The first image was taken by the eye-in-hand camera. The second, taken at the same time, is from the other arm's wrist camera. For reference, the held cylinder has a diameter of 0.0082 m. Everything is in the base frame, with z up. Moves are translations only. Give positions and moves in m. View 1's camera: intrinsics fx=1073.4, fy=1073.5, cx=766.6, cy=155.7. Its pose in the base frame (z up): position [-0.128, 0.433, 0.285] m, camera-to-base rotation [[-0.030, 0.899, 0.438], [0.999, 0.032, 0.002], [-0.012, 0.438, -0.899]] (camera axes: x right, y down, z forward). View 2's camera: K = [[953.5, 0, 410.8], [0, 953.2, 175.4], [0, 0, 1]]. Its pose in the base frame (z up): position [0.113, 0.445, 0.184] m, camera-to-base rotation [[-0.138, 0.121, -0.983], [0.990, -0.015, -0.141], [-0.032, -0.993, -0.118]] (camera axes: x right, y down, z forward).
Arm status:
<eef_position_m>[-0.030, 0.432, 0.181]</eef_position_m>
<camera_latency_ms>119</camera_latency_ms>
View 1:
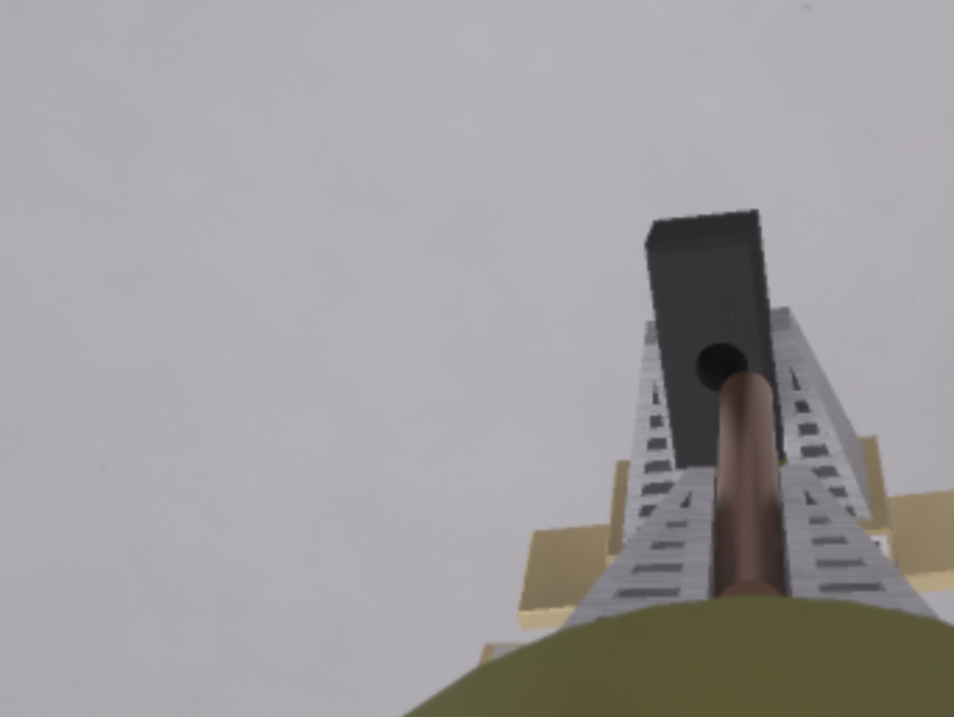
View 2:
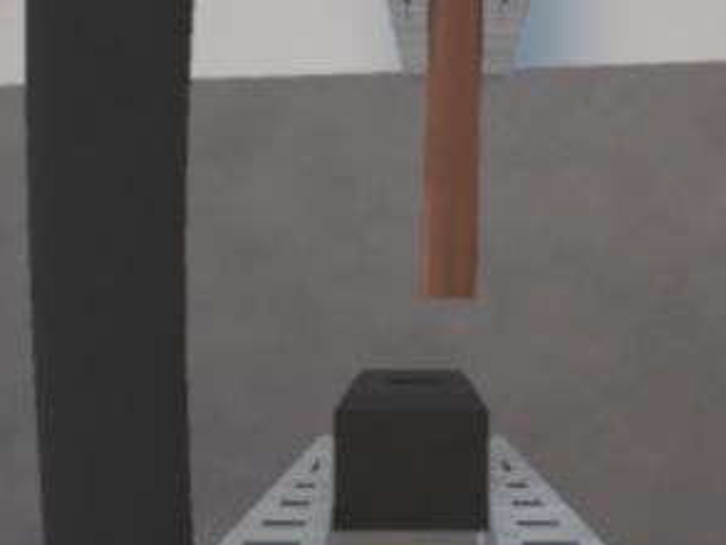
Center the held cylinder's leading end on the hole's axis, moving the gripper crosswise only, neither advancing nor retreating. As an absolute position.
[-0.030, 0.428, 0.181]
